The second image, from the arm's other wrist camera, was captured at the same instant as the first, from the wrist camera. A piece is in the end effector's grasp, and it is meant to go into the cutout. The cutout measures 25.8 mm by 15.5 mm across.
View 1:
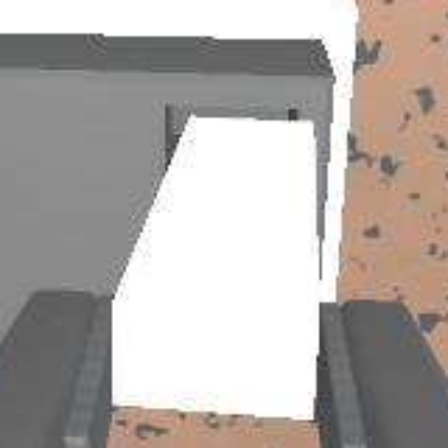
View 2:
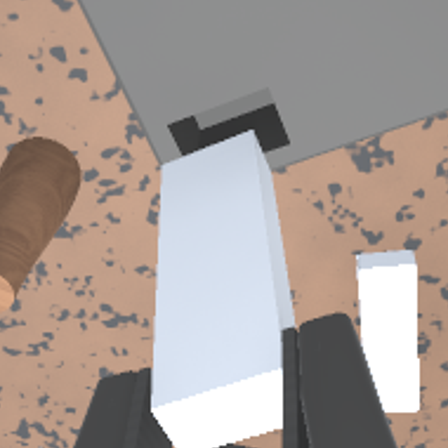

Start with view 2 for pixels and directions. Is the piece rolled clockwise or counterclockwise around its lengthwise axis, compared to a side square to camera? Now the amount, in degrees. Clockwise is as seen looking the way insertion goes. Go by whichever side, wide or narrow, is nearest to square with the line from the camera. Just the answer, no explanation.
counterclockwise, 20 degrees
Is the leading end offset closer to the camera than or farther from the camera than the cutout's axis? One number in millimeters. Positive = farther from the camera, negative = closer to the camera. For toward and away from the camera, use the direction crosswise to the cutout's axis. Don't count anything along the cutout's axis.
4.0
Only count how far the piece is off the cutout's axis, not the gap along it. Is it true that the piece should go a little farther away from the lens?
No
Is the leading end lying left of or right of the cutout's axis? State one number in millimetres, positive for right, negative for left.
-2.0
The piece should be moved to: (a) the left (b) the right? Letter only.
b
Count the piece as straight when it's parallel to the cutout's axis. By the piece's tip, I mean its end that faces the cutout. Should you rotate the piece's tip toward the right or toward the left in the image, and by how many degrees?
Toward the right, 5°
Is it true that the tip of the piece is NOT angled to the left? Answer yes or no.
no
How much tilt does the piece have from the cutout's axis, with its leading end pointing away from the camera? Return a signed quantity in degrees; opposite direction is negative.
-1
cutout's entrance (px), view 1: (230, 145)
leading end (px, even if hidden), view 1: (250, 150)
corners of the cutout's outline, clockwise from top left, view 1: (164, 105), (298, 109), (294, 183), (164, 179)
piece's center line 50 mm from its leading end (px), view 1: (231, 256)
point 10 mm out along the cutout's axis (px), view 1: (230, 163)
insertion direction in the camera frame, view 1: [0.03, -0.36, 0.93]
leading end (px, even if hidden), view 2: (216, 167)
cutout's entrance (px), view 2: (228, 134)
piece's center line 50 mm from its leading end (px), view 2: (224, 299)
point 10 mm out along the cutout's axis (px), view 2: (227, 153)
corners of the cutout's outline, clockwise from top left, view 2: (167, 124), (268, 87), (290, 143), (192, 178)
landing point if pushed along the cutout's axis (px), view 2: (218, 148)
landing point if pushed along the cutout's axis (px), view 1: (249, 133)
